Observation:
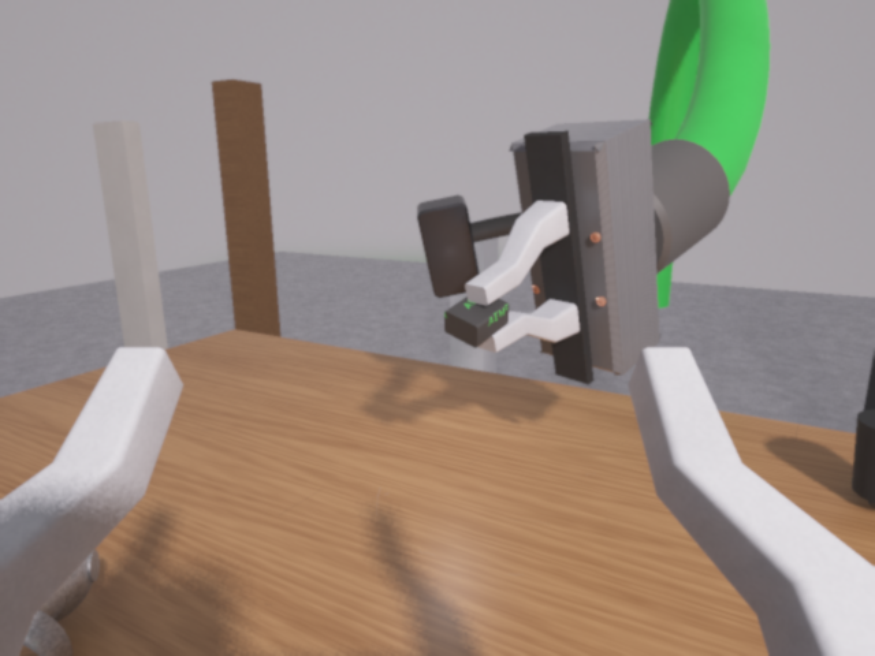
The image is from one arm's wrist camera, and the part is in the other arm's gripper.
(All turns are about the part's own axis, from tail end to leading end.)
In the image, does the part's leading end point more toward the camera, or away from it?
toward

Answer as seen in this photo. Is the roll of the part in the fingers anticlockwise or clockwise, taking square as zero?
clockwise
